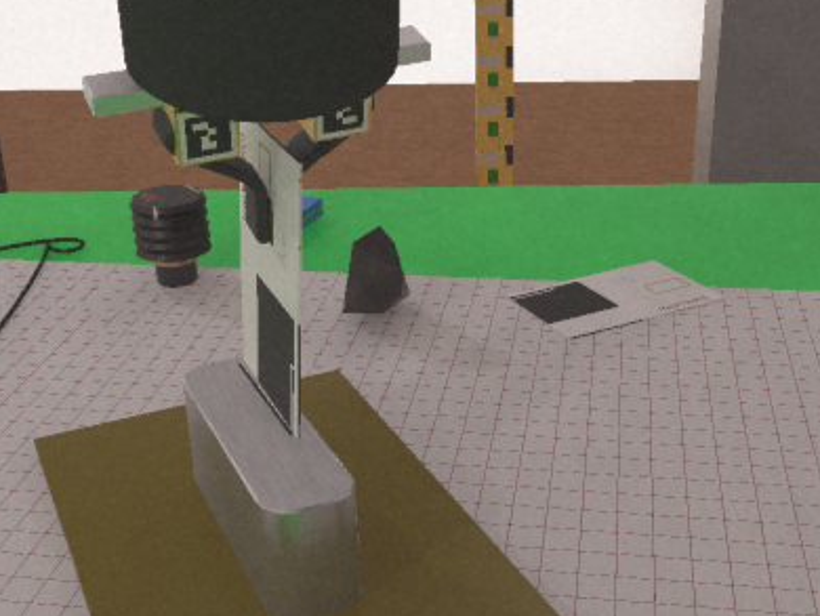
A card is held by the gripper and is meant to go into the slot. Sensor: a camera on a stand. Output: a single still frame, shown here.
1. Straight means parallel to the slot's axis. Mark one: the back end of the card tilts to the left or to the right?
right
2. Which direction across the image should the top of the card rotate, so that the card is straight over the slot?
Left
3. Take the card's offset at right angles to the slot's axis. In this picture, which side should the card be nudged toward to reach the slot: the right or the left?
It should be nudged toward the left.
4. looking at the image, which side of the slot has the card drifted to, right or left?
right
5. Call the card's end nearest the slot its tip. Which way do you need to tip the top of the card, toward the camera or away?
away
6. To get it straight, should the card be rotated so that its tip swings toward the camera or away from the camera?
Toward the camera
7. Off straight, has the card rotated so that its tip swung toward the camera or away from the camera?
Away from the camera
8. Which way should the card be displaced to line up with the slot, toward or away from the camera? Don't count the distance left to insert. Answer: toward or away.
away
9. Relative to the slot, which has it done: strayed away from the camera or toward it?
toward
